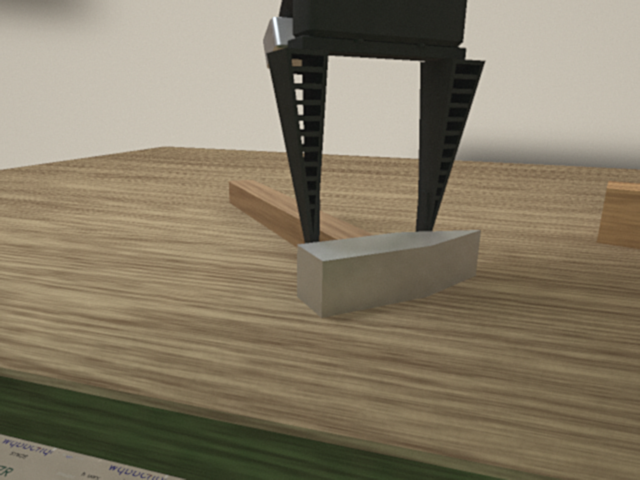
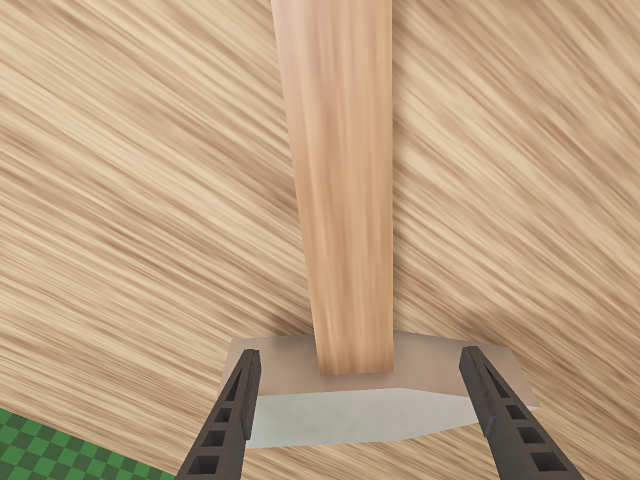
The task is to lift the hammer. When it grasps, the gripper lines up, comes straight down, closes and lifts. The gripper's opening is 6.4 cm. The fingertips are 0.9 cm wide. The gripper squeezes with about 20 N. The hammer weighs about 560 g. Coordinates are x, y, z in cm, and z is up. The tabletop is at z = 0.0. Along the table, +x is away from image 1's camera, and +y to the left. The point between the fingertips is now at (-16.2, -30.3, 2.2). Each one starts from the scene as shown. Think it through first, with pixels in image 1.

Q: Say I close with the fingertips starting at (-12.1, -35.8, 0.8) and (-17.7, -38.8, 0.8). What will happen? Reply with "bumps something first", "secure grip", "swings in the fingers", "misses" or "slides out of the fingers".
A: Open fingertips: (448, 243) and (532, 275)
Their height above the table: 0.8 cm
Way in: clear.
Between the pads: nothing. They close 0.6 cm to the side of it.
Answer: misses

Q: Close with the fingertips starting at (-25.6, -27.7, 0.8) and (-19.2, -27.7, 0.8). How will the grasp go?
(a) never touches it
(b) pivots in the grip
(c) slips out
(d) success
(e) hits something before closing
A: Open fingertips: (323, 344) and (323, 282)
Their height above the table: 0.8 cm
Way in: a finger hits the hammer at (332, 246).
Answer: e
